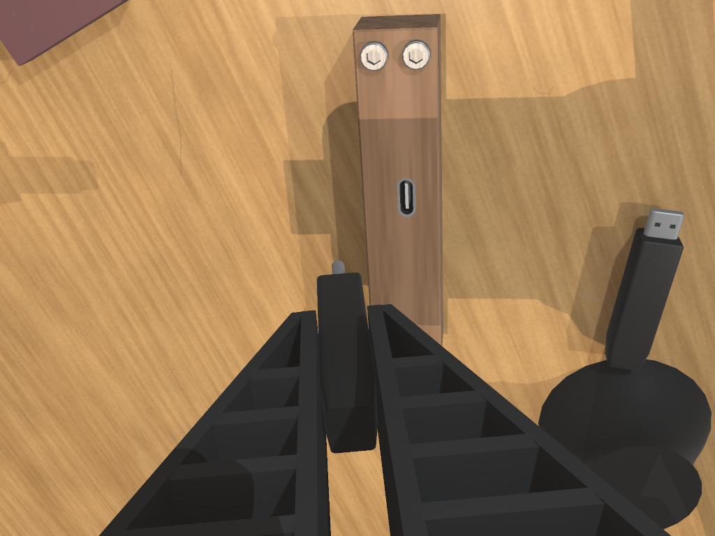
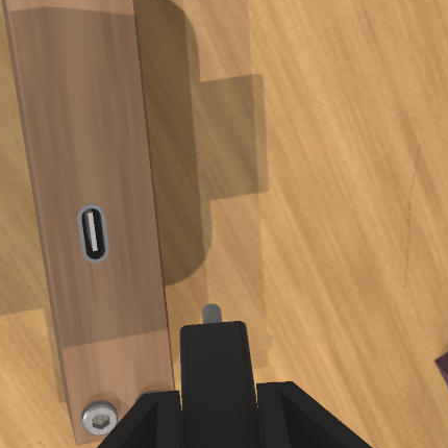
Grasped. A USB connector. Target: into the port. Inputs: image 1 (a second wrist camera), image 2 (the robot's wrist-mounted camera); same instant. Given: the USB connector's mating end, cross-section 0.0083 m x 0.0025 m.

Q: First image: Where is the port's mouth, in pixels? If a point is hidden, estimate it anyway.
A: x=406, y=197

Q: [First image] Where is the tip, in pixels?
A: x=339, y=278

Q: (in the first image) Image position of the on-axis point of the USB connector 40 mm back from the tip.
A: x=349, y=405

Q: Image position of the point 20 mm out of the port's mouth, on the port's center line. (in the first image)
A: x=399, y=234

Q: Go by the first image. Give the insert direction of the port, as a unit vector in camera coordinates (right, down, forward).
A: [0.14, -0.48, 0.87]

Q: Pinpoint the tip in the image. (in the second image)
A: x=213, y=330

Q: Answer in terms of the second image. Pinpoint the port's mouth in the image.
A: x=93, y=234

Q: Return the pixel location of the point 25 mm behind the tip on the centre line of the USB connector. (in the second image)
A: x=221, y=435

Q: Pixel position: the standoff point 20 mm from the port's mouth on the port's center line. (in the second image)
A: x=113, y=287

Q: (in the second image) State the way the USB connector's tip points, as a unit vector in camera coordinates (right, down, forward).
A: [-0.06, -0.48, 0.88]

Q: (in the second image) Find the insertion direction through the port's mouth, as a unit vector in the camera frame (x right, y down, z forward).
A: [-0.26, -0.46, 0.85]

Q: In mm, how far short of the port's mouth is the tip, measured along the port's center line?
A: 39 mm

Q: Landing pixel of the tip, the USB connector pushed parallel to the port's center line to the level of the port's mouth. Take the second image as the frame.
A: x=156, y=220

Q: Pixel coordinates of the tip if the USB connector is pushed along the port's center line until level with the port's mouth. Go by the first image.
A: x=363, y=199

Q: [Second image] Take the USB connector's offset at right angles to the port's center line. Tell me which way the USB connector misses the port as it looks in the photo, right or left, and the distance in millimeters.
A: Right, 10 millimeters

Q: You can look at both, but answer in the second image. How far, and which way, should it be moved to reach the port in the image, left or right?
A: 10 mm left

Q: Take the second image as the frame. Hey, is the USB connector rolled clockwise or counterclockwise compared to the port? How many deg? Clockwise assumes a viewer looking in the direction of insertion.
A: 0 deg

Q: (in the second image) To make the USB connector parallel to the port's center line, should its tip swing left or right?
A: left

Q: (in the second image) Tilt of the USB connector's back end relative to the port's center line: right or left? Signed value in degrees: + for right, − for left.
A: -11

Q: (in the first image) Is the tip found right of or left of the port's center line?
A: left

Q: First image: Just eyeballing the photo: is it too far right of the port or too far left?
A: It's too far left.
